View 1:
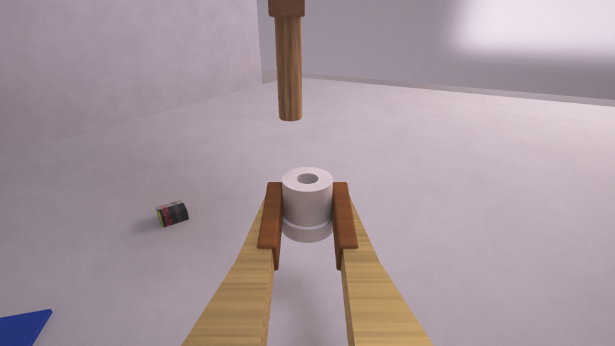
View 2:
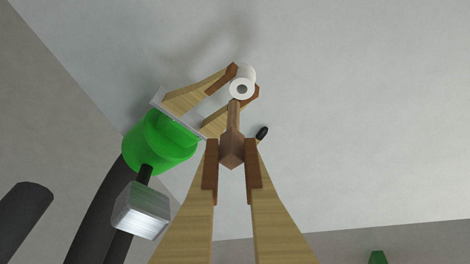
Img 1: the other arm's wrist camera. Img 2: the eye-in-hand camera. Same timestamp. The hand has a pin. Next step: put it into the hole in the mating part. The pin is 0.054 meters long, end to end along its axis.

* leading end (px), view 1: [290, 118]
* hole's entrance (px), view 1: [307, 178]
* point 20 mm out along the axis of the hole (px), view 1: [307, 132]
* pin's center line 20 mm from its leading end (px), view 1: [288, 59]
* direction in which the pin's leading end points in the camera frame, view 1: [0.00, 0.89, 0.46]
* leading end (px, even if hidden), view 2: [234, 104]
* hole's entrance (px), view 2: [241, 89]
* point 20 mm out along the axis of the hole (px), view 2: [241, 103]
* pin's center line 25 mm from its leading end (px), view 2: [232, 126]
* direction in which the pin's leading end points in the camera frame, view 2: [0.03, -0.67, 0.74]
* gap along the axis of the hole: 25.9 mm
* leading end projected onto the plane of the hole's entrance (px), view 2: [235, 85]
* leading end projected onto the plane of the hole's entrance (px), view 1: [292, 180]
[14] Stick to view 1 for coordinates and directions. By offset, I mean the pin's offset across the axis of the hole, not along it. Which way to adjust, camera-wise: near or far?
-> Far.
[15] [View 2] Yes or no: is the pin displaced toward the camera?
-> Yes
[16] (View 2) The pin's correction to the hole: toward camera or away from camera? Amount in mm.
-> Away from camera, 3.2 mm.
